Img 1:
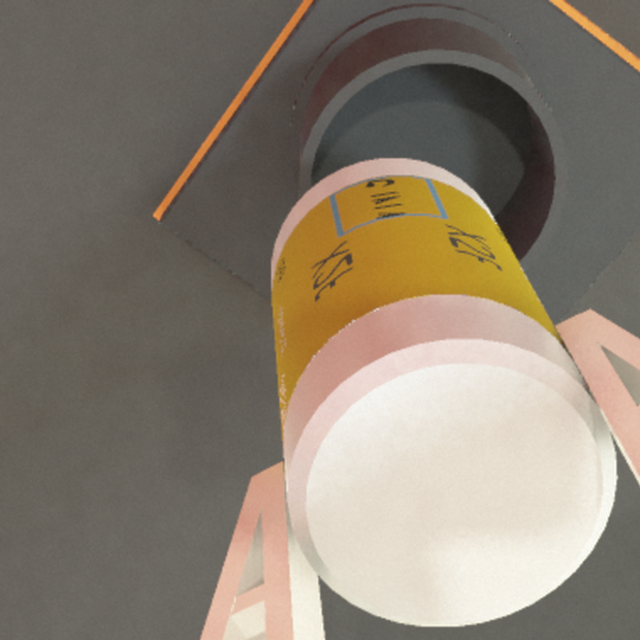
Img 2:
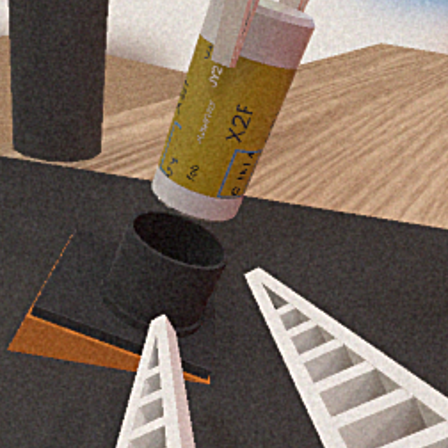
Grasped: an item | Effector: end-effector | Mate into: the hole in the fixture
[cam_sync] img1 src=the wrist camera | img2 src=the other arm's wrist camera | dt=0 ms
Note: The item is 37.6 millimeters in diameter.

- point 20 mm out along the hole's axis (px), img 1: (441, 222)
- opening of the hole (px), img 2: (179, 238)
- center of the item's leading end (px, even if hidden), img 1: (385, 268)
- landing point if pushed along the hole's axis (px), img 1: (382, 244)
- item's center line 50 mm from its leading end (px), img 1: (423, 397)

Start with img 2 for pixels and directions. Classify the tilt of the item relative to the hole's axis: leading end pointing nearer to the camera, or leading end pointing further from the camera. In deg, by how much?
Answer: further, 2°

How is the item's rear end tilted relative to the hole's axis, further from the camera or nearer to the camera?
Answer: nearer

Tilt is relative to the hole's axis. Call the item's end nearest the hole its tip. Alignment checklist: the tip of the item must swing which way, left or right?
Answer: left

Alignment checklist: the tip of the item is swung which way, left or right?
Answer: right
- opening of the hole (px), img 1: (431, 186)
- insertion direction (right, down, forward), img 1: [0.06, -0.45, 0.89]
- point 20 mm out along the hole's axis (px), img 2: (197, 195)
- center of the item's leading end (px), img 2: (192, 201)
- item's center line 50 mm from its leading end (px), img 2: (236, 82)
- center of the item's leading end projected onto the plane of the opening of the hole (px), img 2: (182, 226)

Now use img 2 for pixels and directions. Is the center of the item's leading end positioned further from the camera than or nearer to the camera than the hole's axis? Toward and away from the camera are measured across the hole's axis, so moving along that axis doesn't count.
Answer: further

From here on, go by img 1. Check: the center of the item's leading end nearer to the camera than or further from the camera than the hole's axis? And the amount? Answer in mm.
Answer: further, 8.2 mm

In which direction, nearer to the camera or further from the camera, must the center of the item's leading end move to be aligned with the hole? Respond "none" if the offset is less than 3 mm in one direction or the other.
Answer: nearer

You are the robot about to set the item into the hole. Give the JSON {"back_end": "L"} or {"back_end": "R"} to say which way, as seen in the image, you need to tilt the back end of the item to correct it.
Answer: {"back_end": "L"}

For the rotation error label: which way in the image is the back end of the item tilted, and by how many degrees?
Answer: Right, 3°
